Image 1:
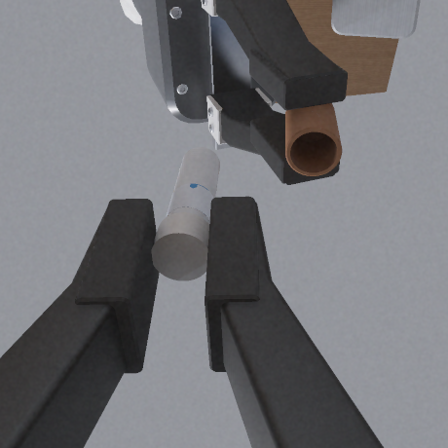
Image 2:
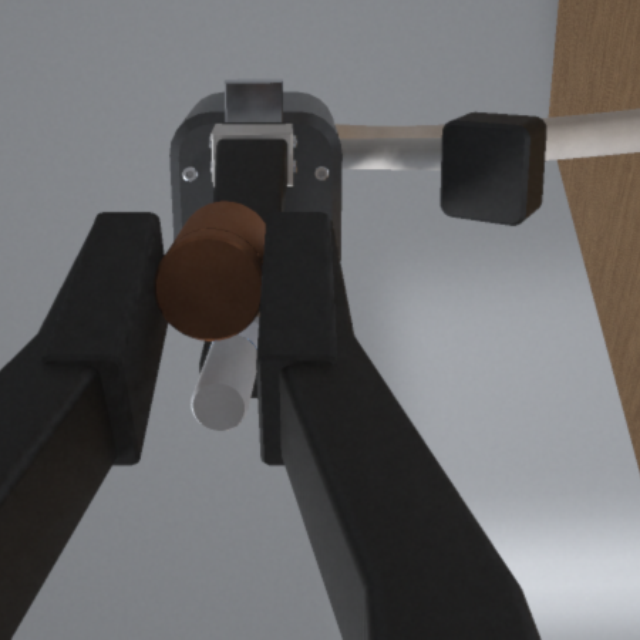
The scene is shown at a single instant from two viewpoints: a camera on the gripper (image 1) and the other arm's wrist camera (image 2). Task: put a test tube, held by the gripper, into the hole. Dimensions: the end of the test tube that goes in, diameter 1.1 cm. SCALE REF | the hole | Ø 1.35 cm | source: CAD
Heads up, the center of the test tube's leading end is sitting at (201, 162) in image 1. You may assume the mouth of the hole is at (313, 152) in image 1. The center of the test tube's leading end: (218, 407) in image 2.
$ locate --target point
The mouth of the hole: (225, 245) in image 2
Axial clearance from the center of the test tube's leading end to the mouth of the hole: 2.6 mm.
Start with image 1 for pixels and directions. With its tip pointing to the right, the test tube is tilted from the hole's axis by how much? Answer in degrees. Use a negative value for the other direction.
-1.6
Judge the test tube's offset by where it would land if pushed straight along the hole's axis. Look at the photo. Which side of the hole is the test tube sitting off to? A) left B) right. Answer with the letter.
A
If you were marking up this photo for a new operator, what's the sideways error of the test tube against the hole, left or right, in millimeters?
Left, 32.2 mm
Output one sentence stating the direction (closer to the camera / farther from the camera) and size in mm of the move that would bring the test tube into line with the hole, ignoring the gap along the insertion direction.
Move it 4.7 mm closer to the camera.
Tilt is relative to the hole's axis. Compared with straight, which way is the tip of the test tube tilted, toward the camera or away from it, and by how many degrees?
Away from the camera, 2.5°
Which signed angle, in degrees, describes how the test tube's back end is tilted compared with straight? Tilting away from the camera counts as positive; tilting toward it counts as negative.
-2.5°
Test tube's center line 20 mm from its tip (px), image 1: (193, 198)
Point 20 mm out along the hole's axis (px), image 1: (317, 190)
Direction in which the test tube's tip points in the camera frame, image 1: [0.04, -0.50, 0.86]
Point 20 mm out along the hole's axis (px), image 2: (235, 220)
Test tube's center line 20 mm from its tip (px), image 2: (232, 362)
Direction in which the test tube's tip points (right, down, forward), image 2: [-0.04, 0.24, -0.97]
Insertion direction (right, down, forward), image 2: [0.00, 0.21, -0.98]
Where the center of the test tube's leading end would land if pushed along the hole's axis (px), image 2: (217, 413)
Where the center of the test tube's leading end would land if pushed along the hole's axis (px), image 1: (202, 158)
